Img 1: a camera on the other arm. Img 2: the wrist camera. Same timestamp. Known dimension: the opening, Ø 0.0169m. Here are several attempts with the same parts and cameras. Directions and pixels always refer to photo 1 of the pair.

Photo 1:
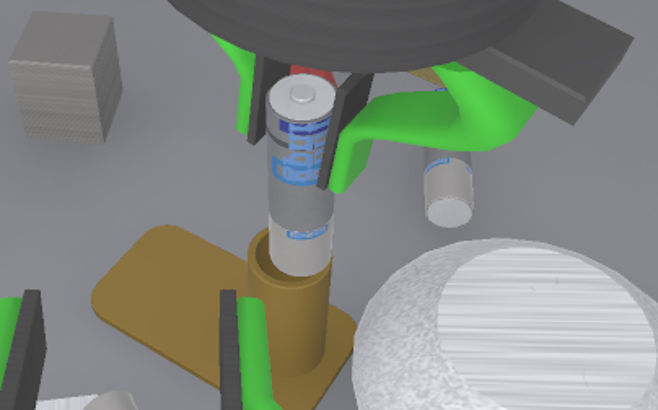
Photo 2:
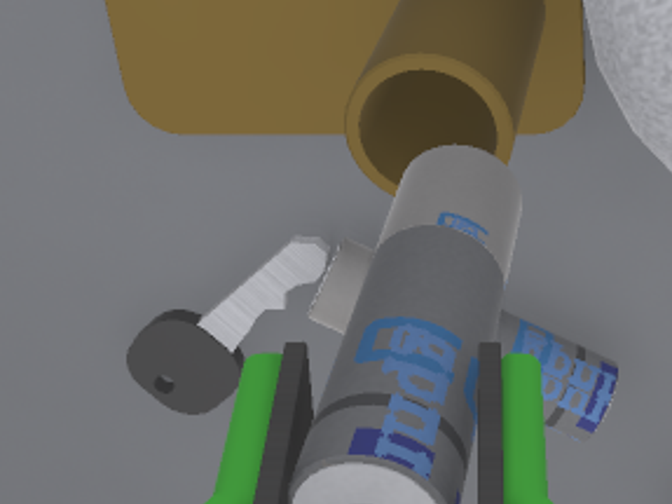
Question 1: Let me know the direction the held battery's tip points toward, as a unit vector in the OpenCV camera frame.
[0.07, 0.69, 0.72]

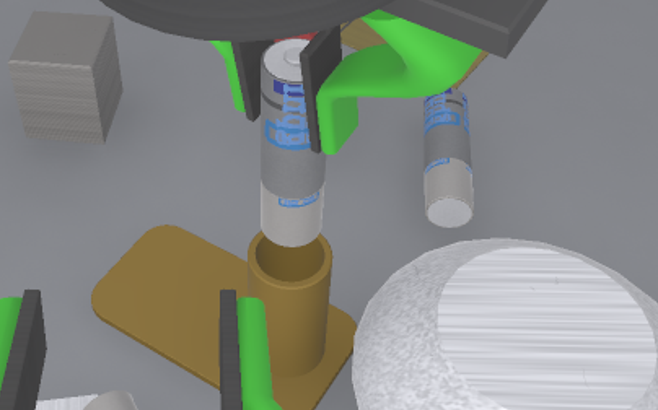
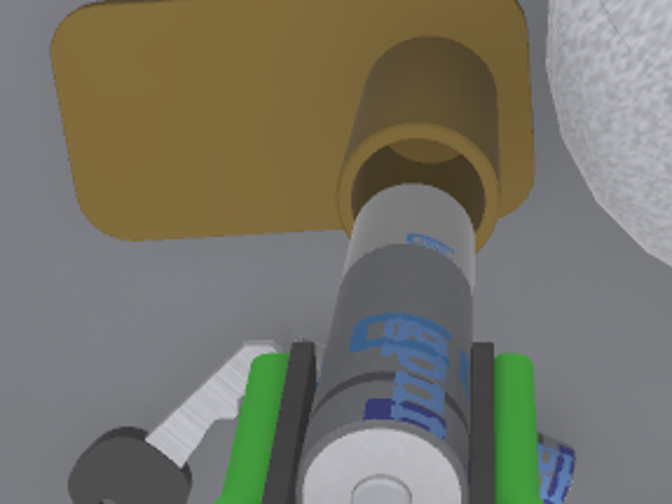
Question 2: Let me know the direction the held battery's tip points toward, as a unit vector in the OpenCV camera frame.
[0.05, 0.71, 0.70]
